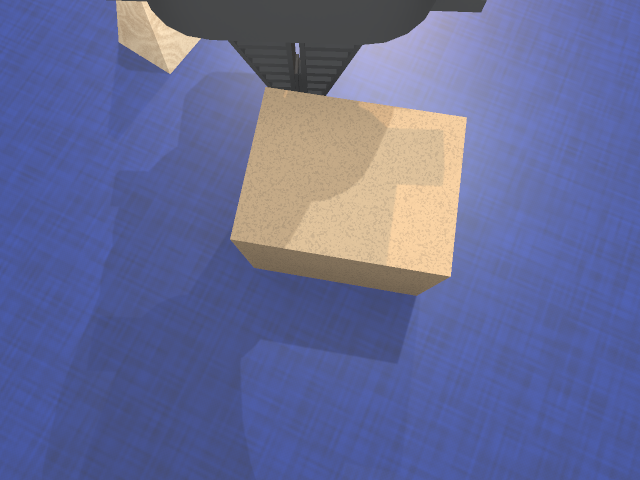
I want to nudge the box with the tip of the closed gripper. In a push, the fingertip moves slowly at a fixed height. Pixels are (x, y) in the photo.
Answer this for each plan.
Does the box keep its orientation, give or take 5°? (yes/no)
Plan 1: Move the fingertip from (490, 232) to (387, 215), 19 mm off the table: yes
